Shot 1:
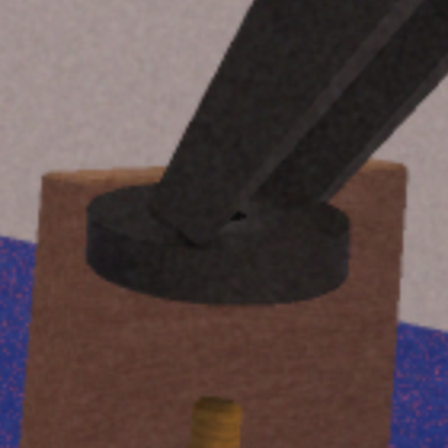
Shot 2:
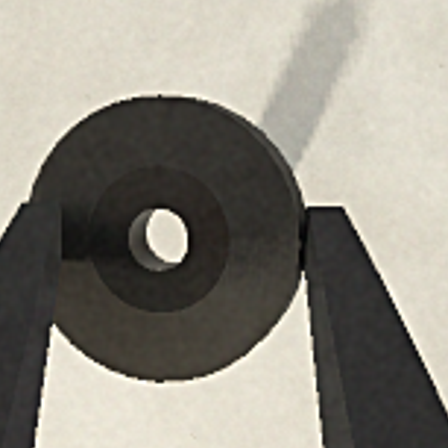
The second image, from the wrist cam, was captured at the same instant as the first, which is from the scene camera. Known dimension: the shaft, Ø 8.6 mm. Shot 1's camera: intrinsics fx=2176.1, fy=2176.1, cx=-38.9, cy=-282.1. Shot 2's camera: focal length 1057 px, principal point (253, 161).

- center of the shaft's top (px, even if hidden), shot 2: (223, 220)
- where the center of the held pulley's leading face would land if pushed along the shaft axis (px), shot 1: (205, 406)
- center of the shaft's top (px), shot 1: (217, 400)

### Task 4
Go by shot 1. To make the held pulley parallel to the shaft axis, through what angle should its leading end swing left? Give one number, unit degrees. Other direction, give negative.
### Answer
3

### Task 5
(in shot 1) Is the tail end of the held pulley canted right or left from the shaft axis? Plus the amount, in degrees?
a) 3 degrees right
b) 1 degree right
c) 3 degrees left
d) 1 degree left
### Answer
c
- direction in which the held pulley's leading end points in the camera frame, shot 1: [-0.02, 1.00, 0.04]
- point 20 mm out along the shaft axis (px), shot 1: (226, 283)
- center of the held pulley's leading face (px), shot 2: (174, 233)
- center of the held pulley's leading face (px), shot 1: (216, 267)

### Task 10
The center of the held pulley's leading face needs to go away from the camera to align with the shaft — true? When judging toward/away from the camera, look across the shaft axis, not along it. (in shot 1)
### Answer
yes
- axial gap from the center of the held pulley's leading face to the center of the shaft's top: 23 mm
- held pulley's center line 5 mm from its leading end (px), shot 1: (217, 238)

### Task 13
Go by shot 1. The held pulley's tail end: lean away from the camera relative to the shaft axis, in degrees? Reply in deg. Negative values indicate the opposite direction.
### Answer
-8
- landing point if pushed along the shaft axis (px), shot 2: (192, 218)
